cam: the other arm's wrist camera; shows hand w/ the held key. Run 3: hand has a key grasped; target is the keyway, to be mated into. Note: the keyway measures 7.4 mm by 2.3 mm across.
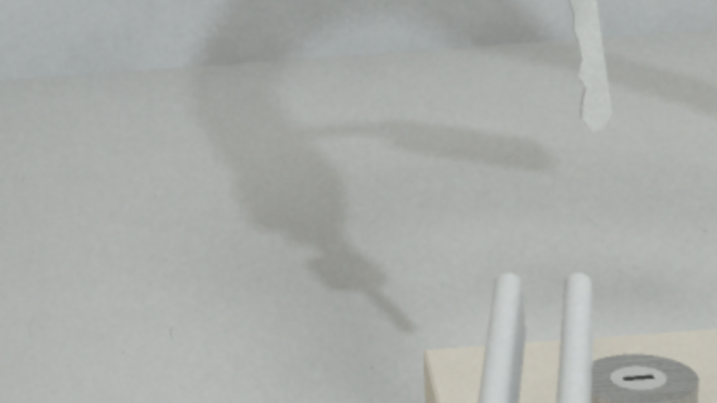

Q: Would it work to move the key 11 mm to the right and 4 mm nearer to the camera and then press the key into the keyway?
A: Not yet. Swing the key's upper end 9° to the right, pivoting on its bottom. Then make that move, and guide it straight in.
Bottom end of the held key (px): [596, 129]
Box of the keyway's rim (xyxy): [621, 374, 655, 381]
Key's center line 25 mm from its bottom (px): [580, 12]
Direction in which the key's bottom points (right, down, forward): [0.13, 0.91, 0.39]
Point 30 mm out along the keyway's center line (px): [642, 255]

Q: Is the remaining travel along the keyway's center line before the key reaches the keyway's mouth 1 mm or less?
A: No
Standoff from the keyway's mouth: 57 mm
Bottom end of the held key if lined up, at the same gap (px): [647, 134]
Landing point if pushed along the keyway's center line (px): [591, 370]
